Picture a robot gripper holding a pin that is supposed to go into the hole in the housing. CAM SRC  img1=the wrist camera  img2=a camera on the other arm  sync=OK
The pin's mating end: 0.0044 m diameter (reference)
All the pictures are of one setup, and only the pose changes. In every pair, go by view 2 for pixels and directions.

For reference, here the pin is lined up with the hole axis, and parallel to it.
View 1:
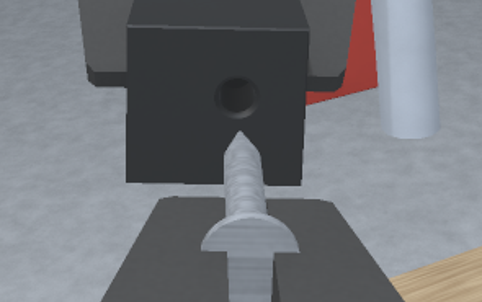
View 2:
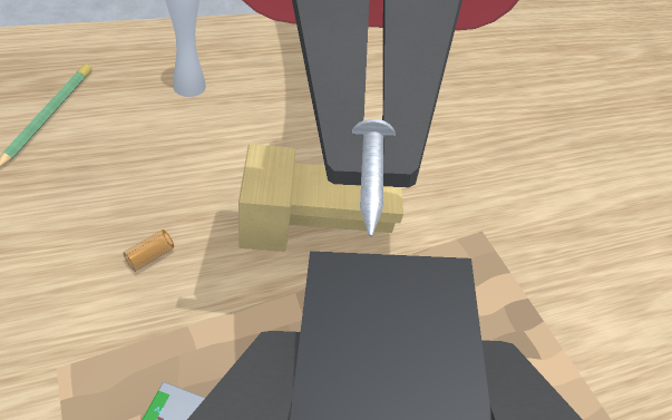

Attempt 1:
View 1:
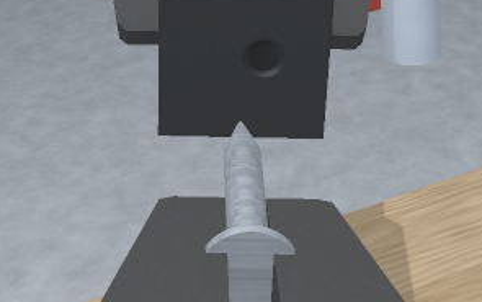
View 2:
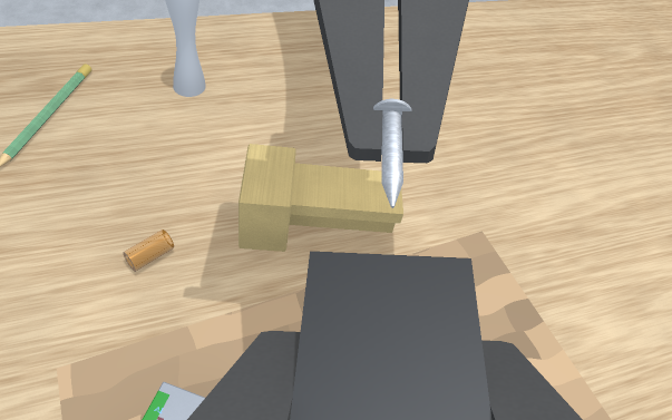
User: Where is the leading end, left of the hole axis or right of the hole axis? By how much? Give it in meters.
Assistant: right, 0.004 m

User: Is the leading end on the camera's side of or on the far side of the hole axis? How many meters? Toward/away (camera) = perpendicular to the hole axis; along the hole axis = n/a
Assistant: 0.000 m
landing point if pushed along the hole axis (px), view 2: (393, 289)
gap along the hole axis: 0.018 m

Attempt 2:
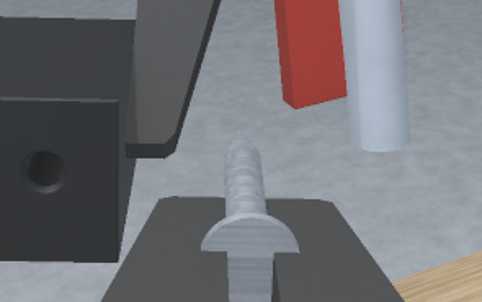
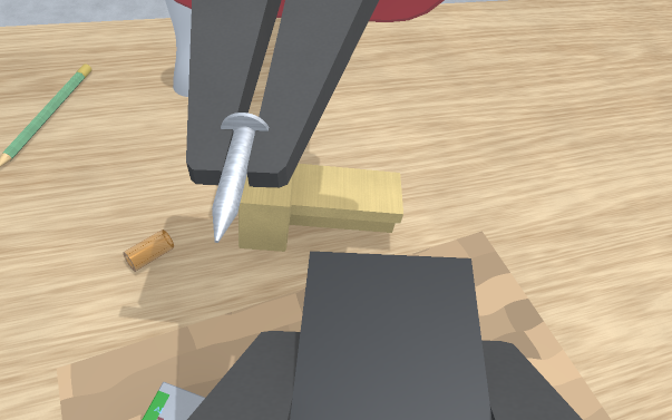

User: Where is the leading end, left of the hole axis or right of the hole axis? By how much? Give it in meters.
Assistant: left, 0.026 m

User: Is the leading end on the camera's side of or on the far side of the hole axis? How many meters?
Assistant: camera's side, 0.004 m
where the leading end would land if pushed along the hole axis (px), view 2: (212, 256)
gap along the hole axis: 0.003 m
